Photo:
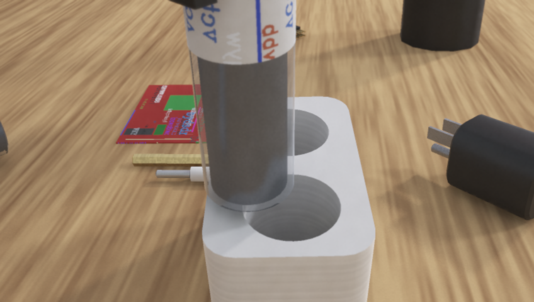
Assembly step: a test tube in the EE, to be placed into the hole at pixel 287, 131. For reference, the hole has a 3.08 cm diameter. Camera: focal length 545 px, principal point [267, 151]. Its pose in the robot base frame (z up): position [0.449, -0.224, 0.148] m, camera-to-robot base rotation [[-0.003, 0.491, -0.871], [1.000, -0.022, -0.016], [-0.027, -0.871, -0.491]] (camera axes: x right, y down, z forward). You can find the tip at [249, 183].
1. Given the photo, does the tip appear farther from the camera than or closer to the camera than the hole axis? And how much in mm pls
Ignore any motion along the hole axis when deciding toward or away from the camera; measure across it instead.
closer, 34.0 mm
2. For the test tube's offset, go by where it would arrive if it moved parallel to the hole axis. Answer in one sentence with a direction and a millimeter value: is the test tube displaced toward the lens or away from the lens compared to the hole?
It is displaced 34.0 mm toward the lens.
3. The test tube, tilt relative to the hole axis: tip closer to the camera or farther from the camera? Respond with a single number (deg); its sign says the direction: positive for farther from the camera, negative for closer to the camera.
0
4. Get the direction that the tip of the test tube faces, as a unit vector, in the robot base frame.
[-0.13, 0.00, -0.99]
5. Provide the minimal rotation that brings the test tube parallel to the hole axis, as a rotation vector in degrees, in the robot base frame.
[0, 0, 0]
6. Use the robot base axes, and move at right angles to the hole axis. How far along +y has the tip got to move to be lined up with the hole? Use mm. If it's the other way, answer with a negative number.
13.2
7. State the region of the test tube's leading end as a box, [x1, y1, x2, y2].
[209, 159, 289, 211]
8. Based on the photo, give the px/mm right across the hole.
2.7
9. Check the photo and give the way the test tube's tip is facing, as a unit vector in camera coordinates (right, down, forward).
[0.02, 0.80, 0.60]
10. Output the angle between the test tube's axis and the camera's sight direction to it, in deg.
50°
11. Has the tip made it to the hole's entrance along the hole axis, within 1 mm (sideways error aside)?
no
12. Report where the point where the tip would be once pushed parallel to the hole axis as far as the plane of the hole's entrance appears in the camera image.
[250, 192]
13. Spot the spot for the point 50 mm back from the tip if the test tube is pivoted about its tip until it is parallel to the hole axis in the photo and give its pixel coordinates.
[240, 38]
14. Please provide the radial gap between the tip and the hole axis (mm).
36.6 mm
